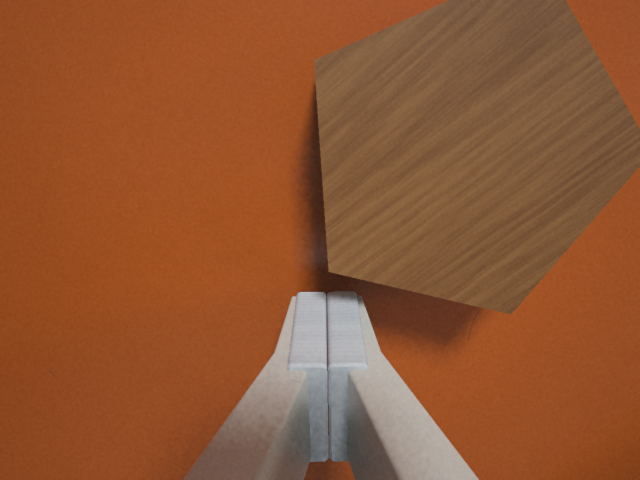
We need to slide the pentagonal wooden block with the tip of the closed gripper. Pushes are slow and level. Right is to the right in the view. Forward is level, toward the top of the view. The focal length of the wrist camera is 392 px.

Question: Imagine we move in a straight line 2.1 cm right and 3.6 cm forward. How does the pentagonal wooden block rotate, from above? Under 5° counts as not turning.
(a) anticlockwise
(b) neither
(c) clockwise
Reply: b

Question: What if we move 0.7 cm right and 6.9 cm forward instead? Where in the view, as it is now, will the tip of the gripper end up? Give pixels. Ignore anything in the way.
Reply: (360, 60)

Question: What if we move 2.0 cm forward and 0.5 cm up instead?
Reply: (327, 273)
